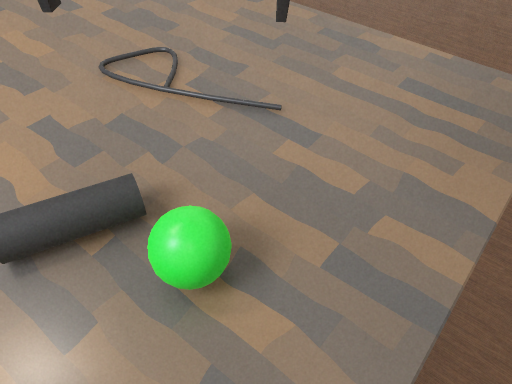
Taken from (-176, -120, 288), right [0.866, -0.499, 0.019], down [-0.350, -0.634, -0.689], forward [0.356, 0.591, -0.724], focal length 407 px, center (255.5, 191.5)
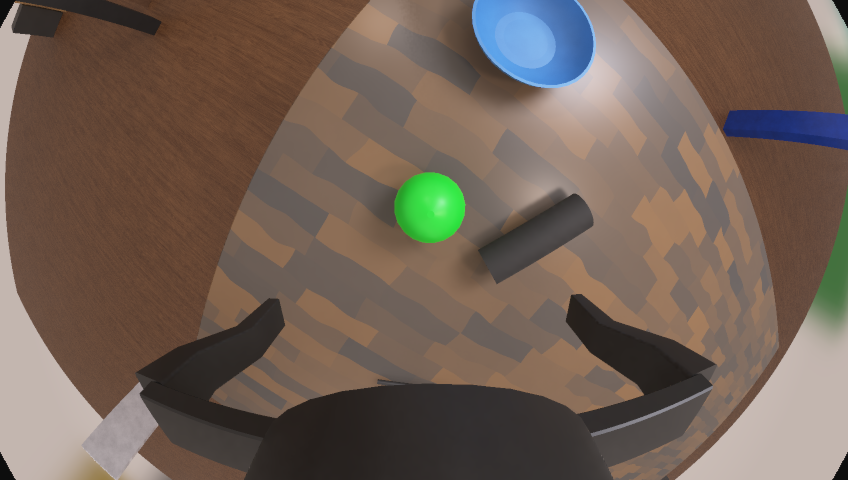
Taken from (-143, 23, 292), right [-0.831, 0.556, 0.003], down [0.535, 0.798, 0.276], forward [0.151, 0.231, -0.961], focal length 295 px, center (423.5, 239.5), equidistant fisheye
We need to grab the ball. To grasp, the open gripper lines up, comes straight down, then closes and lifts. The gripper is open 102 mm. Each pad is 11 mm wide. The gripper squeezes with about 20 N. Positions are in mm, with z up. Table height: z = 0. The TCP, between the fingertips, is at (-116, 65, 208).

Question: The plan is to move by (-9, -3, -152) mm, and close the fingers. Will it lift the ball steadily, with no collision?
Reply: No
